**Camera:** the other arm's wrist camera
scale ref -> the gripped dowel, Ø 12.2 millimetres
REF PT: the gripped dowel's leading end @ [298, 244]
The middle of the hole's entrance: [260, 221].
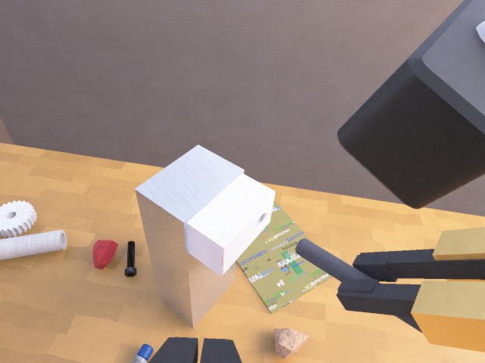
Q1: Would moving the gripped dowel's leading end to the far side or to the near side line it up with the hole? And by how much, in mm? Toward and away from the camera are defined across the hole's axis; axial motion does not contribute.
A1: Unclear from this view: somewhere between 4.0 mm to the near side and 7.0 mm to the far side. A closer look or another angle would help.
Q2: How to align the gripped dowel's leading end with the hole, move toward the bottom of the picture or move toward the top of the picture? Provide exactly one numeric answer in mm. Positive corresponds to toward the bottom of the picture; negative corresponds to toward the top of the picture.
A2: 0.0
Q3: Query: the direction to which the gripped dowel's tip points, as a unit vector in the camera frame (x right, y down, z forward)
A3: [-0.80, -0.45, 0.40]
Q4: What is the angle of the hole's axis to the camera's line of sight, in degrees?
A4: 73 deg
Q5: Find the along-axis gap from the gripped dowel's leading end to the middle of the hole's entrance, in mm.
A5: 30.8 mm
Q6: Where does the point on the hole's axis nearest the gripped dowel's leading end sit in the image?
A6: [298, 244]
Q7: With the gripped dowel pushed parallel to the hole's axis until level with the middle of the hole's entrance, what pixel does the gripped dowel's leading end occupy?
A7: [260, 221]
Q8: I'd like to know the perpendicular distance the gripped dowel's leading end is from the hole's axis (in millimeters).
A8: 0.0 mm
